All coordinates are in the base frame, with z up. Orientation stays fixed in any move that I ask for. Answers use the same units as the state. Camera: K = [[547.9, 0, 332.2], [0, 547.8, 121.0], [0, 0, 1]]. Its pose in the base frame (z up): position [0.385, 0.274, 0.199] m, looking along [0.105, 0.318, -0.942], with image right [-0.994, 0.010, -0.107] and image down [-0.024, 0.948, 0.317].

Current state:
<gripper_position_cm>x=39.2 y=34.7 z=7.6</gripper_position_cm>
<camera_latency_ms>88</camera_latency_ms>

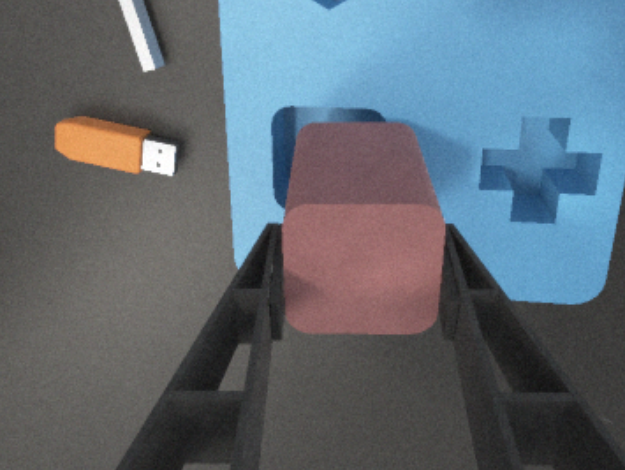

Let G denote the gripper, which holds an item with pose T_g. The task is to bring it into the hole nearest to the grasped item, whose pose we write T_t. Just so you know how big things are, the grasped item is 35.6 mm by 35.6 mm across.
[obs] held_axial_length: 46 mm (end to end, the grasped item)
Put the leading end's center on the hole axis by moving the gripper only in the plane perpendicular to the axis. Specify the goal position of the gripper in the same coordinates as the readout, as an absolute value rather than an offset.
x=40.1 y=34.5 z=7.6

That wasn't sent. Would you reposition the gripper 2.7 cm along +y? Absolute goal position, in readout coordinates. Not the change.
x=39.2 y=37.4 z=7.6
